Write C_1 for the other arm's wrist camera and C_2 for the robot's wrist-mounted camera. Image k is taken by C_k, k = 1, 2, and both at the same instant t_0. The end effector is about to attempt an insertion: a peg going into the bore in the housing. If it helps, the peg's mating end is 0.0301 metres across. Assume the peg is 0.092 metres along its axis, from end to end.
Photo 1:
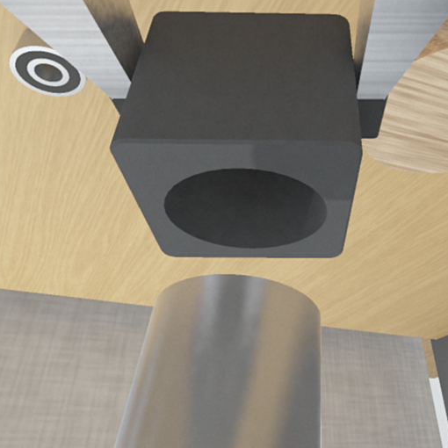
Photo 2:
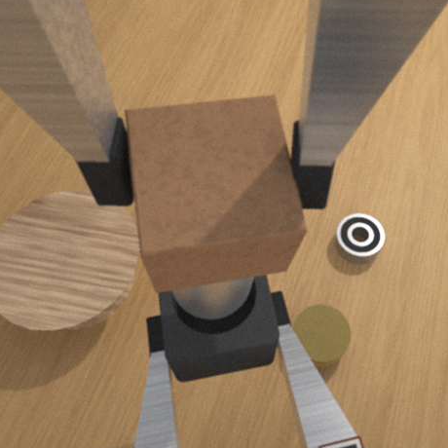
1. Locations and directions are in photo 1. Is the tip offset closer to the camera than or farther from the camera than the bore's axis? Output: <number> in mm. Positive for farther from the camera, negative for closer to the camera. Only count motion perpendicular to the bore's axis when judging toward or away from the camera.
-3
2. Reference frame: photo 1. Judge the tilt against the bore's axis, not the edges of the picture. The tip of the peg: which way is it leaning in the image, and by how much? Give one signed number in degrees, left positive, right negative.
-3°
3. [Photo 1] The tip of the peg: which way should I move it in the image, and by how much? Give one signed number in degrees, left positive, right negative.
3°
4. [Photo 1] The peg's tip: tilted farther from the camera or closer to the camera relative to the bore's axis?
Farther
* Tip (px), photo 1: (238, 316)
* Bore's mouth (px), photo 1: (246, 213)
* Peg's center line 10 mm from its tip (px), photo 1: (230, 375)
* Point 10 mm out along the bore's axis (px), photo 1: (242, 257)
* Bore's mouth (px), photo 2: (214, 292)
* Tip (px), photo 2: (211, 279)
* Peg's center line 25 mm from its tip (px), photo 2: (211, 259)
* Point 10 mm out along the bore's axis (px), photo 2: (213, 283)
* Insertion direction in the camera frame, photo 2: [-0.05, 0.50, 0.86]
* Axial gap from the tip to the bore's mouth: 23 mm
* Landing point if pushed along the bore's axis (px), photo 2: (214, 299)
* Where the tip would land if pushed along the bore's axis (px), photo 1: (248, 206)
